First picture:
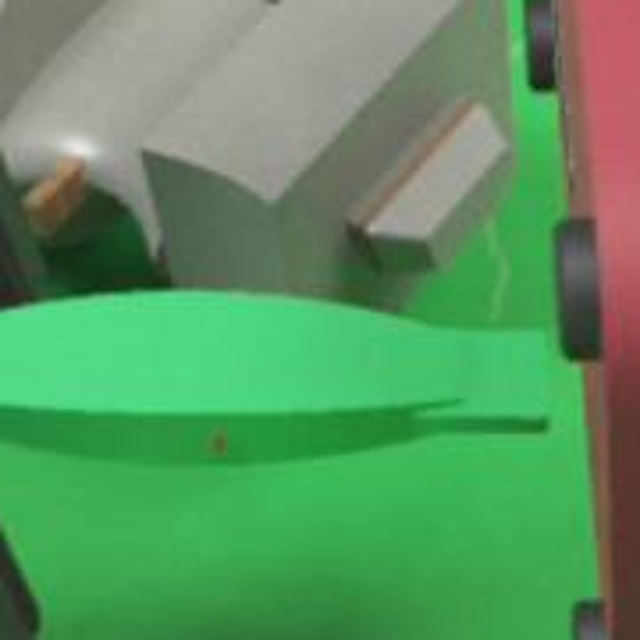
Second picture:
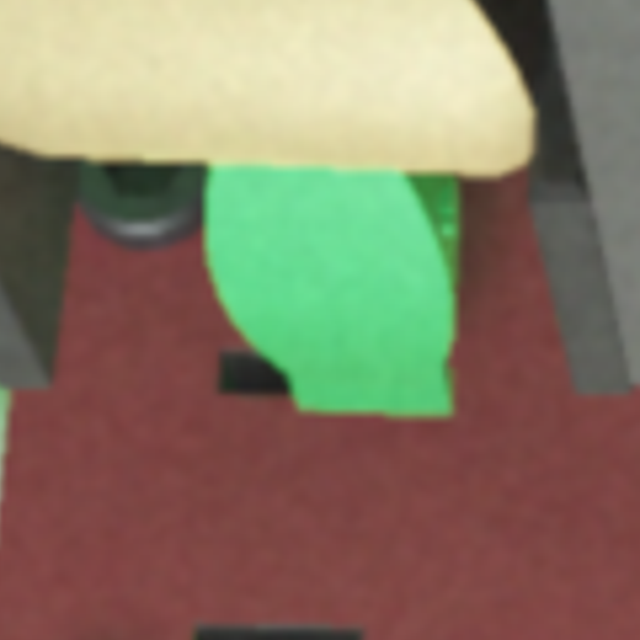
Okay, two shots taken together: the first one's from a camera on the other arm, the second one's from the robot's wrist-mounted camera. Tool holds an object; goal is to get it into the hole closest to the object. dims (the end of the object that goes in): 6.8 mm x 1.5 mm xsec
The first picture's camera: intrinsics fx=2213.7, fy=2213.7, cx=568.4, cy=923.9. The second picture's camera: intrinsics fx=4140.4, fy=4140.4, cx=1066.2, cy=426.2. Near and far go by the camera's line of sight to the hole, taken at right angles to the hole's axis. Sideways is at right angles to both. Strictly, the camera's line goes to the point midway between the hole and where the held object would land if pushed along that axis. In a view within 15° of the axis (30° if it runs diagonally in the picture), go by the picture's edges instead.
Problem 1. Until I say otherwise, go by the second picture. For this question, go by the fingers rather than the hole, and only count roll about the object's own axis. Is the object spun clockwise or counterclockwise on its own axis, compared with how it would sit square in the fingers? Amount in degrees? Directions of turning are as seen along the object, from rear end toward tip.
Clockwise, 0.2°
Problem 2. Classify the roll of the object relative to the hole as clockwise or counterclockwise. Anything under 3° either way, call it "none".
none
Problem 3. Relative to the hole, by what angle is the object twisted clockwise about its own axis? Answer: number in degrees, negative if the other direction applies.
0.0
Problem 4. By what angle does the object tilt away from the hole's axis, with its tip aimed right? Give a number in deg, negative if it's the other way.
-1.1
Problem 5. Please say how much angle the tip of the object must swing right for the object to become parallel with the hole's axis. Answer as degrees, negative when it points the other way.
1.1
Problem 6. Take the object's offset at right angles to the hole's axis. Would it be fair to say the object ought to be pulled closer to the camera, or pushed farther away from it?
pushed
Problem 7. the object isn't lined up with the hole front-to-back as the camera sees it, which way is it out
forward, toward the camera
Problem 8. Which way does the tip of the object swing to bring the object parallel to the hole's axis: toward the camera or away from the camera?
Toward
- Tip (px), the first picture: (548, 382)
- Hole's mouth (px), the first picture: (595, 453)
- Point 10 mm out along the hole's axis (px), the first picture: (427, 464)
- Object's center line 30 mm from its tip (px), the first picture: (40, 377)
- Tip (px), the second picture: (376, 397)
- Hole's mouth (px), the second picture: (301, 373)
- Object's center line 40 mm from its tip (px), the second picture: (290, 43)
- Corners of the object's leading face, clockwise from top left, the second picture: (302, 378), (452, 384), (450, 415), (300, 409)
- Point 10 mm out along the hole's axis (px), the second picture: (270, 285)
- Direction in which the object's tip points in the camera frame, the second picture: [-0.08, 0.32, 0.95]
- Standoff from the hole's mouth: 2 mm
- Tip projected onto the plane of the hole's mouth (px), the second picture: (382, 417)
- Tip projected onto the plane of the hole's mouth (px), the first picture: (590, 379)
